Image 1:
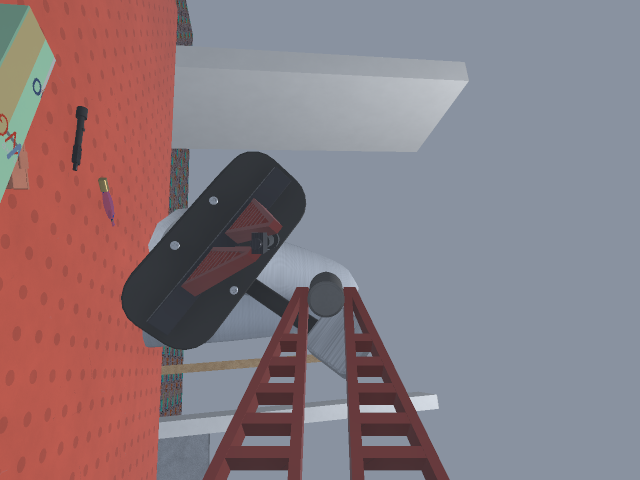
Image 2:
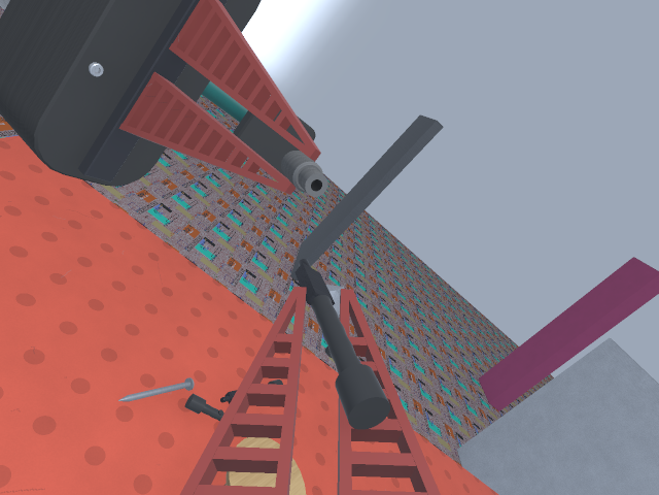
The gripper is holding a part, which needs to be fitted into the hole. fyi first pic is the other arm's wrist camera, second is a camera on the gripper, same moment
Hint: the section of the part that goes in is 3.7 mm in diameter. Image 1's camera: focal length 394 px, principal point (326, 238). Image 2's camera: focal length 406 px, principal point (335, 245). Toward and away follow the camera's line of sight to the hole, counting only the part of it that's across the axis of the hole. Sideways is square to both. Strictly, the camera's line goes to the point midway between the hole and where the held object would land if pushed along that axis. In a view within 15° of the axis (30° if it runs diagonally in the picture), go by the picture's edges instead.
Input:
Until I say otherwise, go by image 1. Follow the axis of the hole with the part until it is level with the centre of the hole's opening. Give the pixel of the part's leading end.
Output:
(254, 244)

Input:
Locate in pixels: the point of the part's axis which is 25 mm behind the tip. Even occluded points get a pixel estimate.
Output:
(262, 241)

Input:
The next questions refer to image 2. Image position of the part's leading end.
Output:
(303, 263)

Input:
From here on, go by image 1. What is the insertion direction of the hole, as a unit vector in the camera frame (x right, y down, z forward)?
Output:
[0.00, 0.10, -0.99]

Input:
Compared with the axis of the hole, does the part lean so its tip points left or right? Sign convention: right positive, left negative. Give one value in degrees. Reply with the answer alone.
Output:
+4

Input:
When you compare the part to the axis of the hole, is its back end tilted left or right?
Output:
left

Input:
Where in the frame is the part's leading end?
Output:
(255, 244)

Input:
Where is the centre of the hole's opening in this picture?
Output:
(326, 282)

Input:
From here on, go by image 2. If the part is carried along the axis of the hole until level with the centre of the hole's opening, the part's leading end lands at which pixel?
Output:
(303, 262)

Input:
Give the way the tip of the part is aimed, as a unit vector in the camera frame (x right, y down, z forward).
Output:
[-0.28, -0.46, 0.84]

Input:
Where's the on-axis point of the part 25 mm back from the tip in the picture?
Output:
(321, 304)

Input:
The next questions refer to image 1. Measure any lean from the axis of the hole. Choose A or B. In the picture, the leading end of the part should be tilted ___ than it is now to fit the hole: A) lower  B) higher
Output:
A

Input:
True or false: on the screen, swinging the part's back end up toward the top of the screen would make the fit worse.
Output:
False

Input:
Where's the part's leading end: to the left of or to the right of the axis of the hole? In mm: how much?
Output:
24.6 mm left

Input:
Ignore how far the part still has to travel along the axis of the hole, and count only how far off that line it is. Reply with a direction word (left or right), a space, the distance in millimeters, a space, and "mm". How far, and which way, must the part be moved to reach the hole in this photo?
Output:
right 24.6 mm

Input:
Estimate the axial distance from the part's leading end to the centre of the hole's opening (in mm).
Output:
0.3

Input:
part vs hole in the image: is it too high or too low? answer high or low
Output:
high

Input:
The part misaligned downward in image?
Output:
No

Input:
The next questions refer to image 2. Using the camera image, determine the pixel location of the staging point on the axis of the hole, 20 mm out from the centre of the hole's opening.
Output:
(340, 208)

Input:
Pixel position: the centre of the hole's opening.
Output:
(316, 185)
